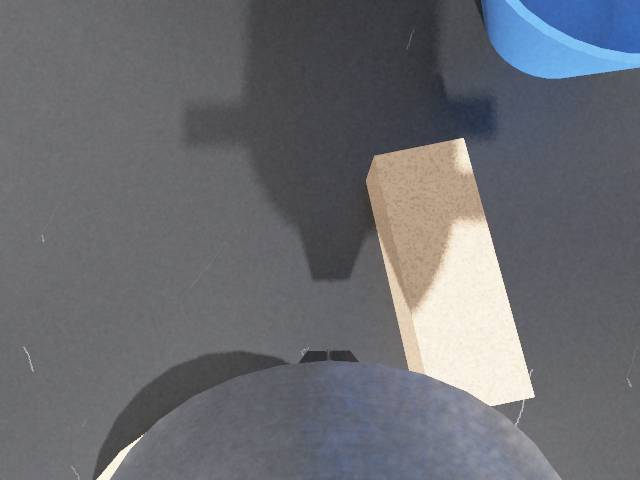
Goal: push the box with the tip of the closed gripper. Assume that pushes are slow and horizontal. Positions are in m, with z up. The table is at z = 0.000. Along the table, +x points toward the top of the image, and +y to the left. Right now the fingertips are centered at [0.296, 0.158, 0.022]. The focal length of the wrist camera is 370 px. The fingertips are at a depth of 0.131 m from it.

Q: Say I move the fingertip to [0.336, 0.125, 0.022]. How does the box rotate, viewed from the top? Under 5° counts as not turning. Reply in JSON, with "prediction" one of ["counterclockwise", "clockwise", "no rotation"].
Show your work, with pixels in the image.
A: The push goes from [328, 357] to [417, 245].
In the image, it goes mostly up.
The center of mass is at [437, 272]. Projected to the push's height, it's at [443, 271].
The push's line passes left of the center of mass.
Pushing up, left of the center of mass, turns it clockwise.
Answer: {"prediction": "clockwise"}
